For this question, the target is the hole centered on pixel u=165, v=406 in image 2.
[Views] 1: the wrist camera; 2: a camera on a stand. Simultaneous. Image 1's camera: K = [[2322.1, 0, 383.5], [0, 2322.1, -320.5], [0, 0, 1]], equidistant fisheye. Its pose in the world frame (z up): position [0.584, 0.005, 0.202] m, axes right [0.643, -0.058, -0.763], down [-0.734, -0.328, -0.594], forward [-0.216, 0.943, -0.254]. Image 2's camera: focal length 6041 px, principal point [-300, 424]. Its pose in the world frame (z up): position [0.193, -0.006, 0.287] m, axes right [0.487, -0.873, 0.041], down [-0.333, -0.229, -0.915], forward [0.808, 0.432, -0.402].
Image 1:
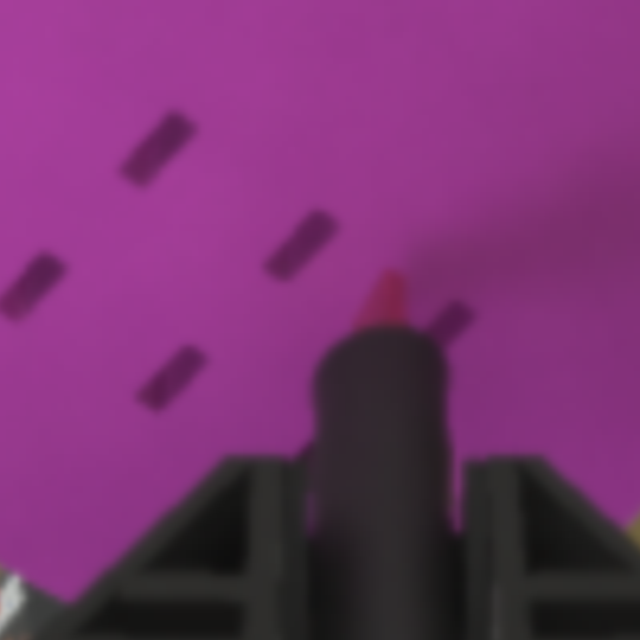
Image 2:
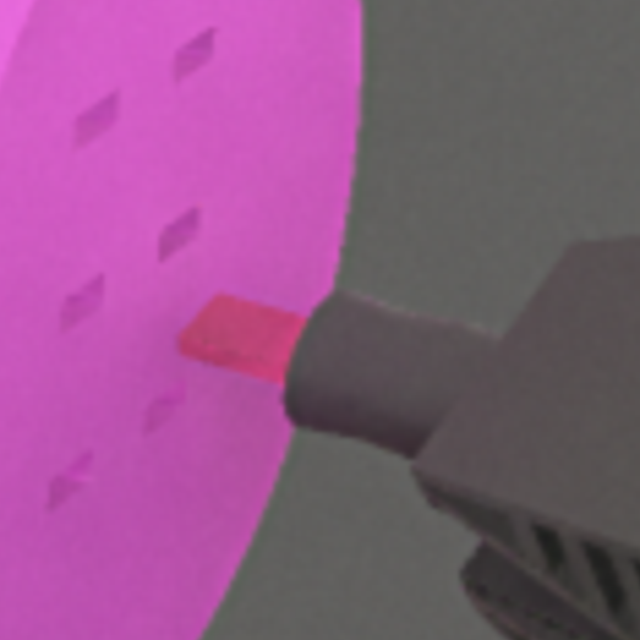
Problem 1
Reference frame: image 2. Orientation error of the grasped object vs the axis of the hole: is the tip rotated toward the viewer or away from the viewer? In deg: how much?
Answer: Away, 4°
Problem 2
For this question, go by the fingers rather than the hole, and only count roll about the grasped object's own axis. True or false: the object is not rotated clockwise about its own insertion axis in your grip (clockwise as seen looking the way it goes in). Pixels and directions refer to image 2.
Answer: False
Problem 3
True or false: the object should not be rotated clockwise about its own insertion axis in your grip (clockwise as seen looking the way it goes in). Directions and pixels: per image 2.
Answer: True
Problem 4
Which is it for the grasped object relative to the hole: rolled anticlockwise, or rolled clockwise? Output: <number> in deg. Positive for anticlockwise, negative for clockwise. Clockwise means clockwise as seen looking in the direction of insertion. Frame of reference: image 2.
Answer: +15
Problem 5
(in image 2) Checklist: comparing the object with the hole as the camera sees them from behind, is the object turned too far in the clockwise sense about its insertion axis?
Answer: No
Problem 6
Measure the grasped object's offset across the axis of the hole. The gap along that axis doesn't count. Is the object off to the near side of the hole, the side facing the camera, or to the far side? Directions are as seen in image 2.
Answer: near
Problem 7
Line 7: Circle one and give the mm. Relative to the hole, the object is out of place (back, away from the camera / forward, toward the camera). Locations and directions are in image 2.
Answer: Forward, toward the camera, 1.9 mm
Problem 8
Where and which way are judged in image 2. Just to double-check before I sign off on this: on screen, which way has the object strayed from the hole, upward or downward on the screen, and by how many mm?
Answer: Upward, 5.7 mm
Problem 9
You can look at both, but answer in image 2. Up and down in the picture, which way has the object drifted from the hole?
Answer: Up
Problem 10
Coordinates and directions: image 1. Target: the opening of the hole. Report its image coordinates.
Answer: [438, 336]
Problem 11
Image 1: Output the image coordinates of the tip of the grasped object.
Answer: [378, 298]
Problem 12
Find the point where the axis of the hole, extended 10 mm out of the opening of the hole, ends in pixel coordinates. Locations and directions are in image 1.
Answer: [450, 424]
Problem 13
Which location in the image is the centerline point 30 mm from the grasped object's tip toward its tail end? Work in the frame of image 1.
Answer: [384, 620]
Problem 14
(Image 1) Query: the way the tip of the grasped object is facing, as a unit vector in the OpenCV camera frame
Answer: [-0.01, -0.38, 0.92]
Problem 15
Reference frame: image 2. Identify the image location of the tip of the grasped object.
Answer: [198, 323]
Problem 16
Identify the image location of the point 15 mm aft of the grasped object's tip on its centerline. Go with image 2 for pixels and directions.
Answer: [408, 382]
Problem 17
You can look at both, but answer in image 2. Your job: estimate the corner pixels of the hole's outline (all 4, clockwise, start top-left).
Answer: [146, 405], [187, 374], [184, 407], [143, 439]
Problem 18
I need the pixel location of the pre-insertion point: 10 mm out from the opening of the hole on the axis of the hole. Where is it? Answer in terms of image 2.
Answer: [308, 442]
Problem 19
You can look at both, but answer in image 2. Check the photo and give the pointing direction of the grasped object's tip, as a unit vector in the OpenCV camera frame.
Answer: [-0.83, -0.26, 0.49]
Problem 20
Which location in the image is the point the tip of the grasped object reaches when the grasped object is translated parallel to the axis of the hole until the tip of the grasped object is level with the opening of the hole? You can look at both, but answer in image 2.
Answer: [176, 318]
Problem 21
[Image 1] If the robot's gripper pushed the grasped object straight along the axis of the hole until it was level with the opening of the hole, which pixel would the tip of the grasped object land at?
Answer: [377, 286]
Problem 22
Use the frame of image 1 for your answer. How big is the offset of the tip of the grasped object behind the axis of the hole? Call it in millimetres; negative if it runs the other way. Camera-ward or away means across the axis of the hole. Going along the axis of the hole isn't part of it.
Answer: -4.7
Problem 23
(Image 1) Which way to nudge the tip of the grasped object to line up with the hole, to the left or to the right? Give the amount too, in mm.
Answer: Right, 3.7 mm
